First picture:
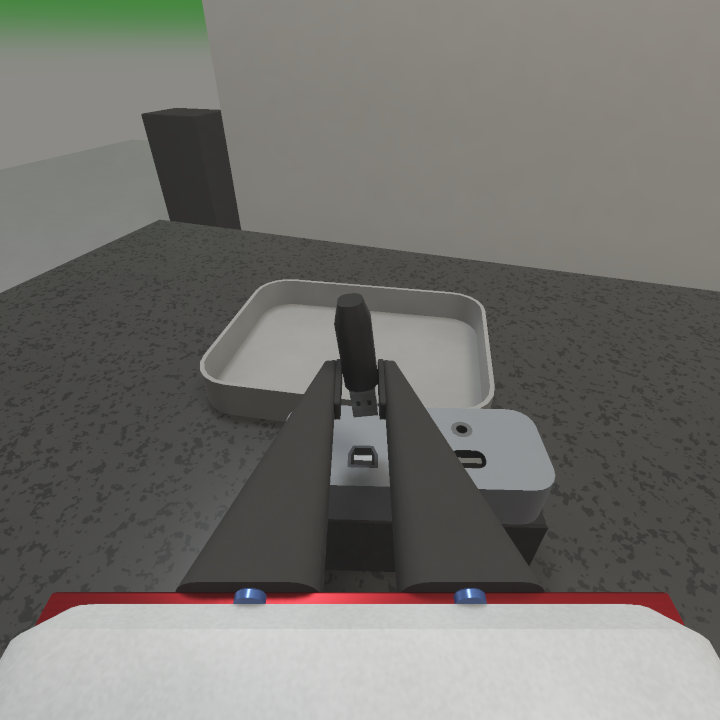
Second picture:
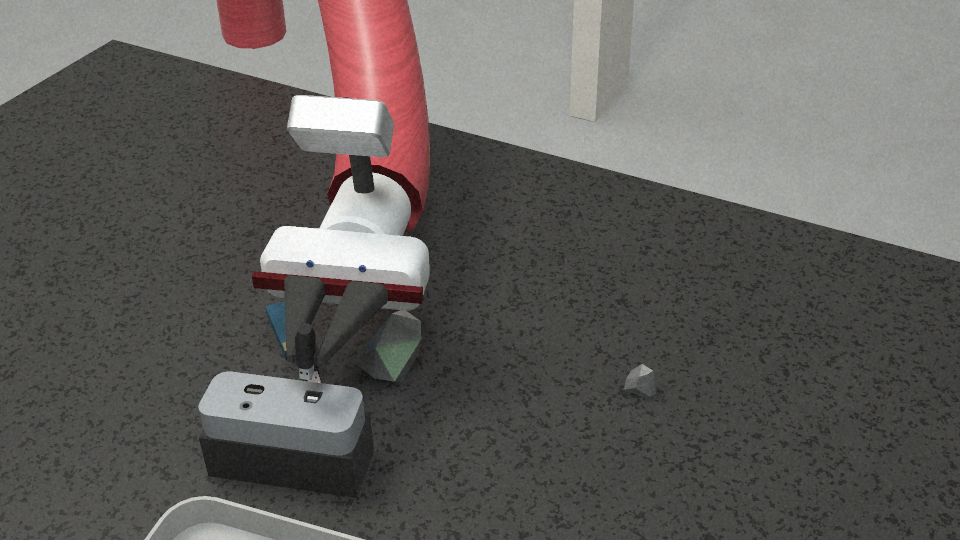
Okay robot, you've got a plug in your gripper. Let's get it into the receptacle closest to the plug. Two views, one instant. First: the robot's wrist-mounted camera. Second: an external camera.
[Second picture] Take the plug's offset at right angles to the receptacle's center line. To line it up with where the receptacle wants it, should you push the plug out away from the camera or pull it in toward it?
Push out
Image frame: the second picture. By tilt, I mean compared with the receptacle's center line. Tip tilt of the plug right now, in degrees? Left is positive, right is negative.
+5°
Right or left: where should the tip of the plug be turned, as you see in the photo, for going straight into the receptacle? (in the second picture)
right
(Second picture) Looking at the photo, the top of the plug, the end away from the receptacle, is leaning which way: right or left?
right
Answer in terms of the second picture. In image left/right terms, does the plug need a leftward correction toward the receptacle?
No
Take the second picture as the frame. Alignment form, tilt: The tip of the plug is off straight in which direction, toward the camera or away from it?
The tip is off straight by 6° away from the camera.
